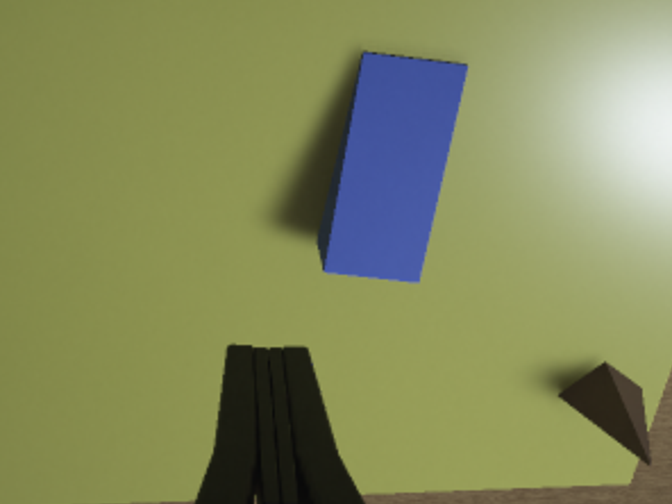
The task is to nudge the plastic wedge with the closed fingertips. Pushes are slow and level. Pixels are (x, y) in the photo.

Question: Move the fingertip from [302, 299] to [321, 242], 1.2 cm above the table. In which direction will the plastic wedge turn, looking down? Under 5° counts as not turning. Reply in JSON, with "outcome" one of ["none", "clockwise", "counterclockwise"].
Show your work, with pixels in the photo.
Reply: In the photo, it goes mostly up.
The center of mass is at [382, 193].
The push's line passes left of the center of mass.
Pushing up, left of the center of mass, turns it clockwise.
Answer: {"outcome": "clockwise"}
